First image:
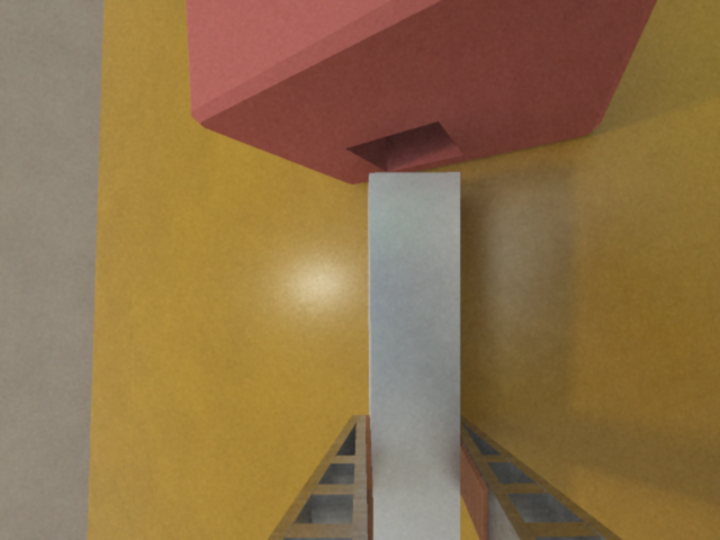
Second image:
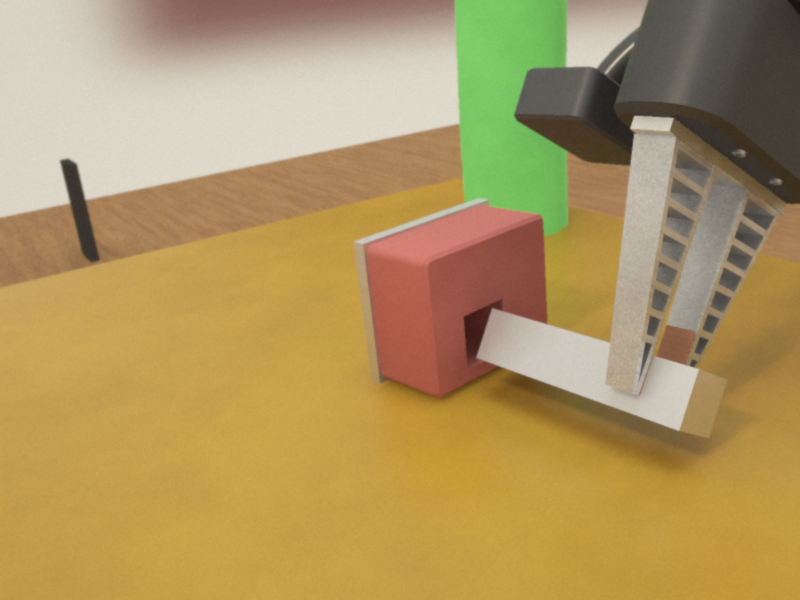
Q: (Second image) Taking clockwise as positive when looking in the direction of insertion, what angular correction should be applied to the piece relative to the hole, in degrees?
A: -31°
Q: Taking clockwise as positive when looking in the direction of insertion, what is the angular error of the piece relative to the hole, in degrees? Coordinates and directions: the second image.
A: 31°
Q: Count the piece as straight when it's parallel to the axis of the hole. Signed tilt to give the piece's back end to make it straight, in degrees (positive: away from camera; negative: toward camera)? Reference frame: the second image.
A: +2°
